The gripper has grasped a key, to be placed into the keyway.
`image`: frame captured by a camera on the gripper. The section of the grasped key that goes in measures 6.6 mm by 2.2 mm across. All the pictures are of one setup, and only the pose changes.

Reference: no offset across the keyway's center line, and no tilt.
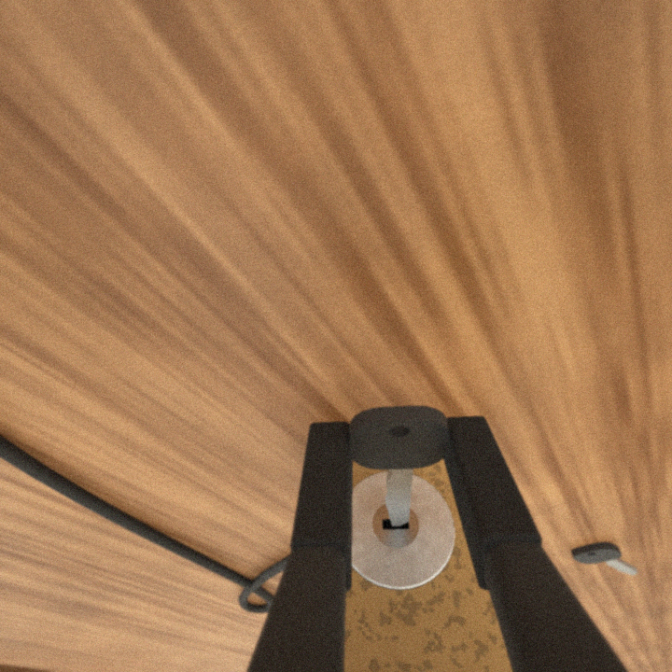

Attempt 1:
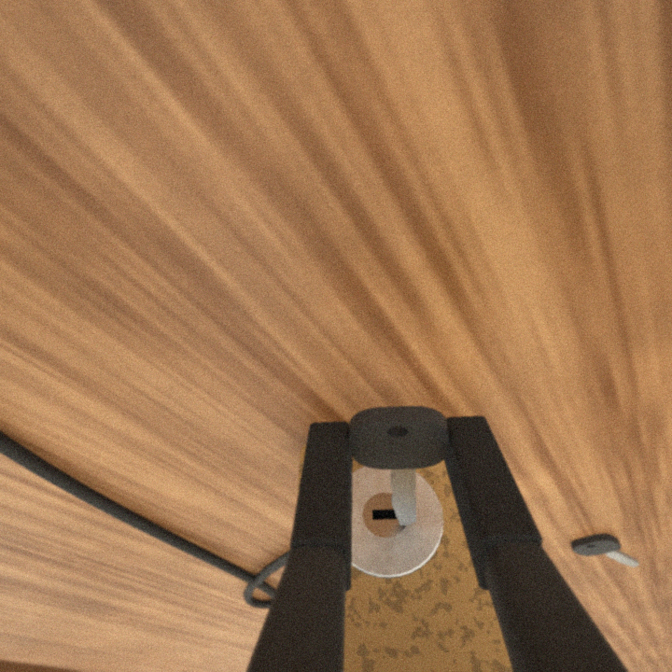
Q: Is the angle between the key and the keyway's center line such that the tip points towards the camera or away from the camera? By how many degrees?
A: 0°
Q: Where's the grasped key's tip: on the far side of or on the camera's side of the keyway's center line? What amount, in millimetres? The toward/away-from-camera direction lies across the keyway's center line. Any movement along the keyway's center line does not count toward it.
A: 2.6 mm to the camera's side
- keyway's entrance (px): (385, 514)
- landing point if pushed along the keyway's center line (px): (403, 524)
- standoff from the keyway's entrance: 2.0 mm

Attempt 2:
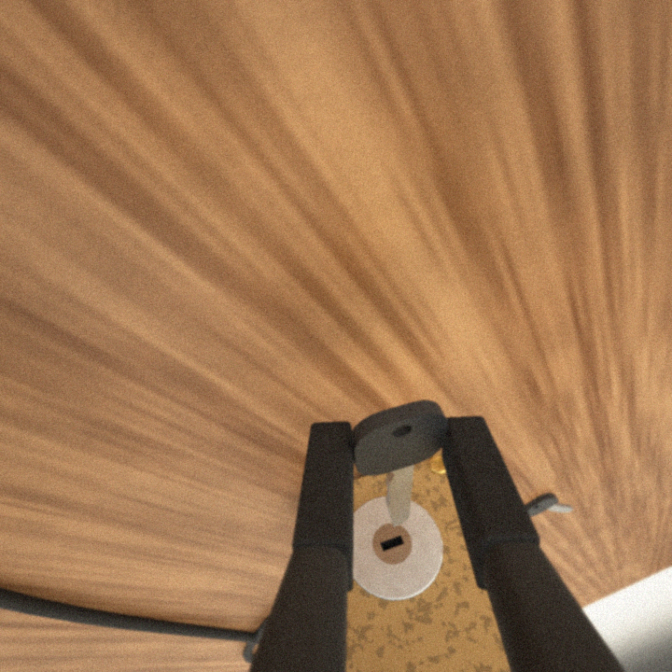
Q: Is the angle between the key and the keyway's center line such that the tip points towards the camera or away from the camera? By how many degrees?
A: 0°
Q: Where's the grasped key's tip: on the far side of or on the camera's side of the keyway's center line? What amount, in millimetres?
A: 3.1 mm to the camera's side
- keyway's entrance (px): (392, 543)
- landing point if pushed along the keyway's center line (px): (396, 553)
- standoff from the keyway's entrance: 27.0 mm

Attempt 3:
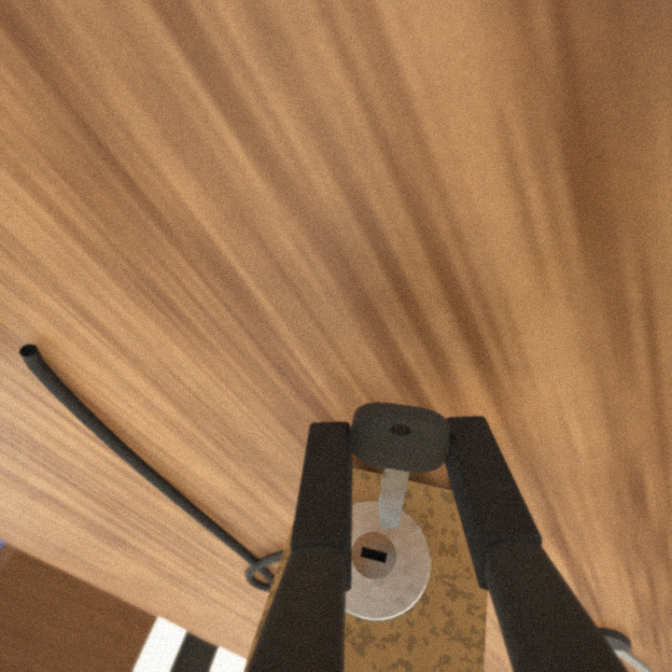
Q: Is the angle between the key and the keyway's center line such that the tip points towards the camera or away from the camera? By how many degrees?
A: 1° towards
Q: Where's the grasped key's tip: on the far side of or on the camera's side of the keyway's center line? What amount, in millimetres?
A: 4.4 mm to the far side
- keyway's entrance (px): (373, 554)
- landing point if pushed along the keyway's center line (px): (384, 539)
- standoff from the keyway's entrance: 11.0 mm

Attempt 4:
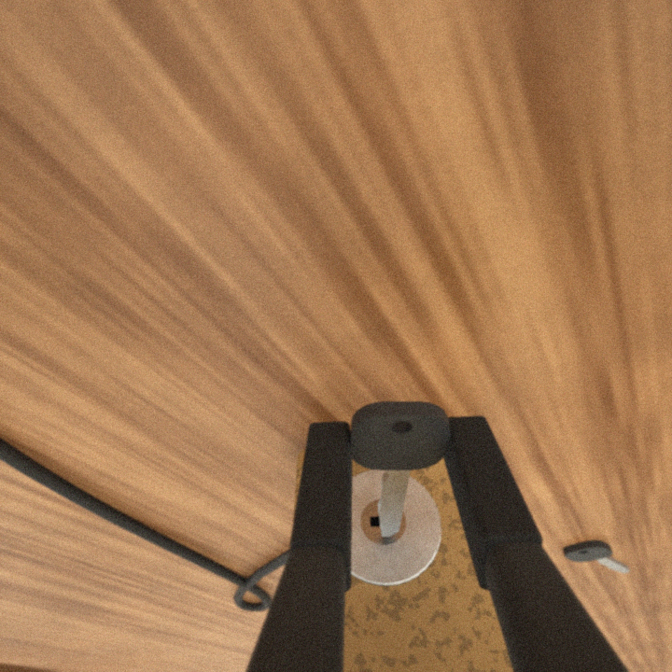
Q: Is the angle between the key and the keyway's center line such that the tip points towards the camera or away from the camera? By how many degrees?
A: 4° towards
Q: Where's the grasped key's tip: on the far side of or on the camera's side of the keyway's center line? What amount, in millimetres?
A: 4.0 mm to the camera's side
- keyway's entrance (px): (383, 521)
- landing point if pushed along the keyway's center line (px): (385, 536)
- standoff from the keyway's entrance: 3.0 mm

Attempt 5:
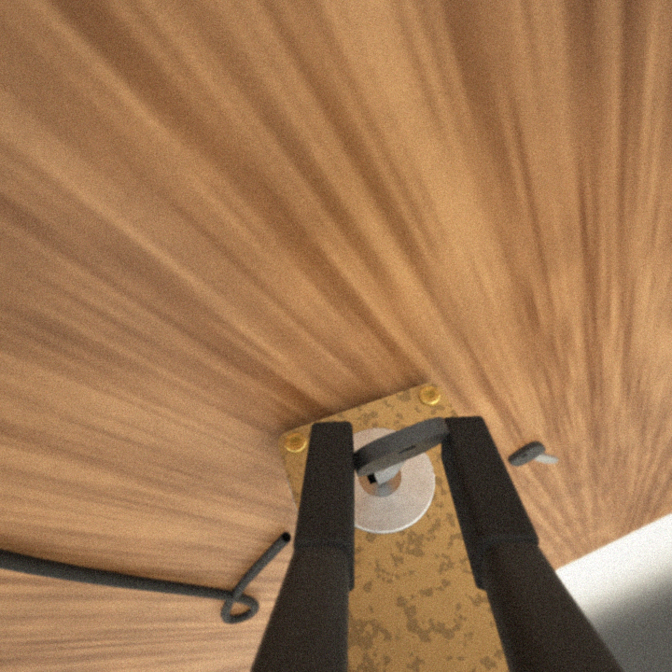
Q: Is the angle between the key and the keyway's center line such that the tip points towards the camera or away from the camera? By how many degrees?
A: 14° away
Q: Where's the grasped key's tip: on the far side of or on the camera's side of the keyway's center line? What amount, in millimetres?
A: 1.8 mm to the camera's side
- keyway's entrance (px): (379, 475)
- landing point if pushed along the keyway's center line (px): (380, 481)
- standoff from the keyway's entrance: 1.5 mm

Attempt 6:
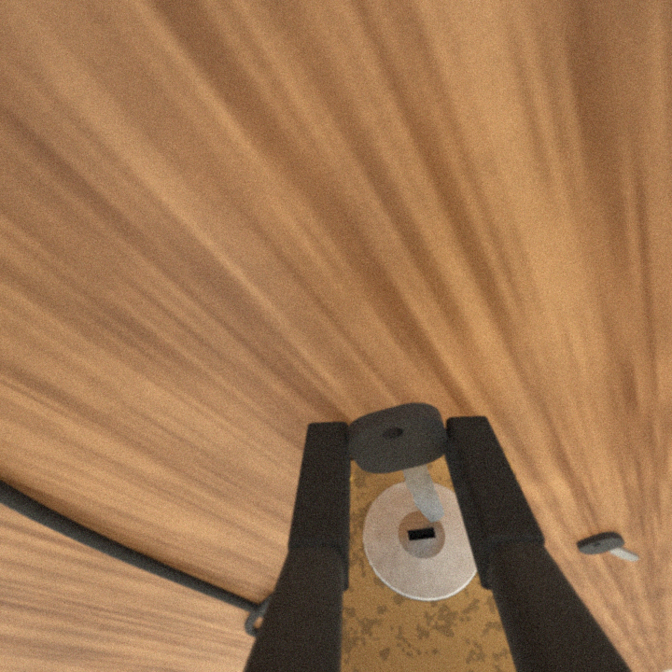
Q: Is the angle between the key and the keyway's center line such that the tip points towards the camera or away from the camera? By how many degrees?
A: 5° away
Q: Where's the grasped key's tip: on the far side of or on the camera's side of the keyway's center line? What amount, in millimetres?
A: 3.7 mm to the far side
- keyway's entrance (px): (421, 534)
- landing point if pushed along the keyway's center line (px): (432, 523)
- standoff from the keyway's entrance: 3.8 mm

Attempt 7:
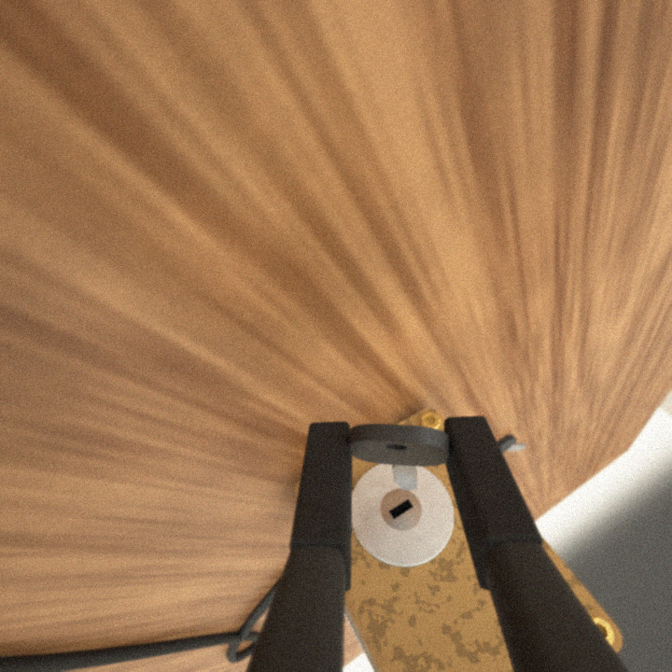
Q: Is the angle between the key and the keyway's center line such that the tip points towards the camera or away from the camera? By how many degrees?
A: 12° away
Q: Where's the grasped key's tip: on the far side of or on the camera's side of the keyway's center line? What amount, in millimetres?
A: 2.0 mm to the far side
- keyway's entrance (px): (401, 509)
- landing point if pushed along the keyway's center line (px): (402, 502)
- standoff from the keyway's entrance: 13.9 mm
